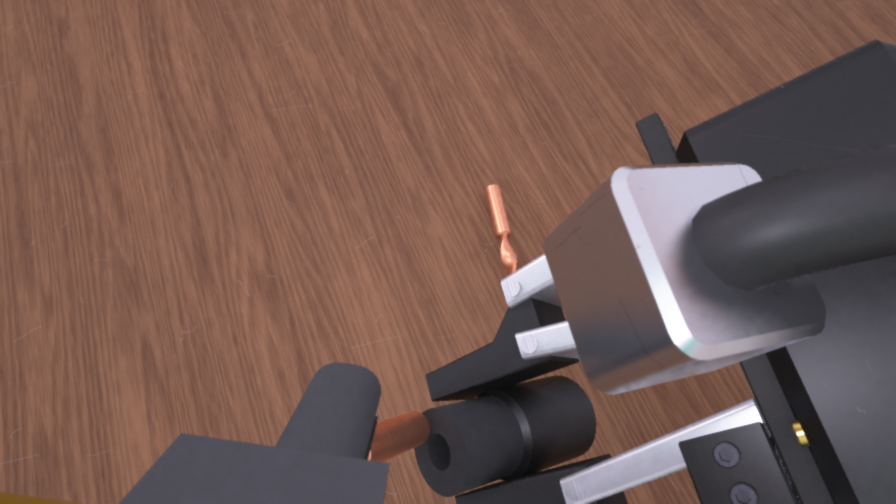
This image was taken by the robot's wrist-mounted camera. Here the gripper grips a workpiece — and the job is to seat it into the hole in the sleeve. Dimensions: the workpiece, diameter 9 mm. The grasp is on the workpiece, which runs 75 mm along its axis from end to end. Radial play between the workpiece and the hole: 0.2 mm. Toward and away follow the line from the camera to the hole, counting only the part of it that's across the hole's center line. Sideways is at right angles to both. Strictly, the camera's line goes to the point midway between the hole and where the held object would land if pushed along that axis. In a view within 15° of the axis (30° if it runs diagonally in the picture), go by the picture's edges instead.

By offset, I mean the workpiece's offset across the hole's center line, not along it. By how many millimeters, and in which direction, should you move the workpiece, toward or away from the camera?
5.0 mm toward the camera
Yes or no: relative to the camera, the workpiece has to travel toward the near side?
Yes
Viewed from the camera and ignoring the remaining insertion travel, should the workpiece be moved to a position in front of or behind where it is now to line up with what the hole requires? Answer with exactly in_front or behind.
in_front
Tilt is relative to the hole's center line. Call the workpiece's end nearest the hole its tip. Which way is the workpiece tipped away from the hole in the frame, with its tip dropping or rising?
rising
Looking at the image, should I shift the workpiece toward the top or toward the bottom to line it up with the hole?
Shift it toward the bottom of the image.
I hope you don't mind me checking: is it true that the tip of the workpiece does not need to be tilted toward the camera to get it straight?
No
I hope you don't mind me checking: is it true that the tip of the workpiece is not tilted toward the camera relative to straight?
Yes
